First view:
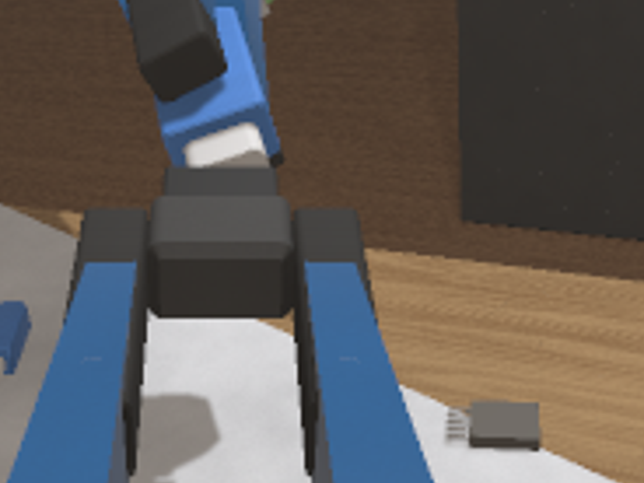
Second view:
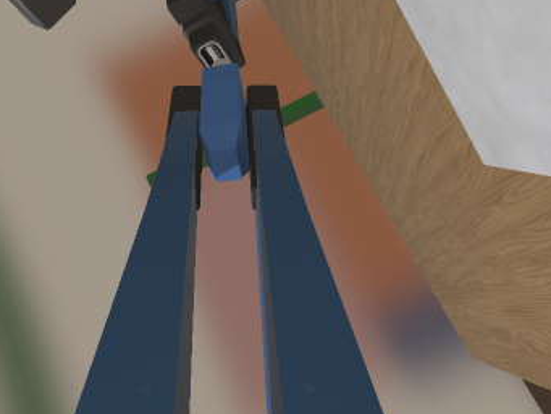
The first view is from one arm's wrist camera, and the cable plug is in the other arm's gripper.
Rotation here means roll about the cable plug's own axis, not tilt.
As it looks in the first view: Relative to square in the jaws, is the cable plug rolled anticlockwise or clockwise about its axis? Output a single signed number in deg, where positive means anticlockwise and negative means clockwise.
-10
